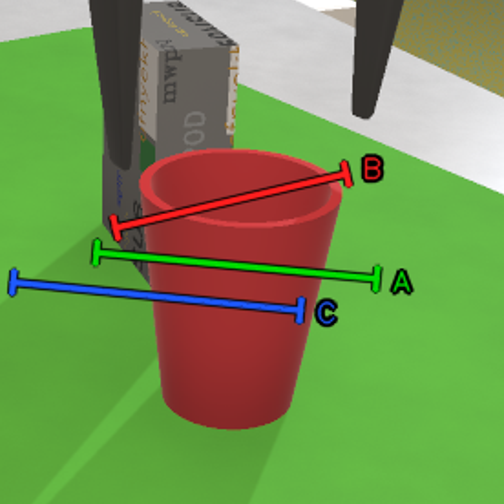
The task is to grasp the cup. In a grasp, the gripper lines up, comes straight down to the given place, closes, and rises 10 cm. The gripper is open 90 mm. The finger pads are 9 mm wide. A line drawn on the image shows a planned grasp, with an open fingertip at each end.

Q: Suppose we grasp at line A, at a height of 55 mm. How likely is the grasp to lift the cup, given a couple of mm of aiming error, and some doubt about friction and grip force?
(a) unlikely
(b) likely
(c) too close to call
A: b
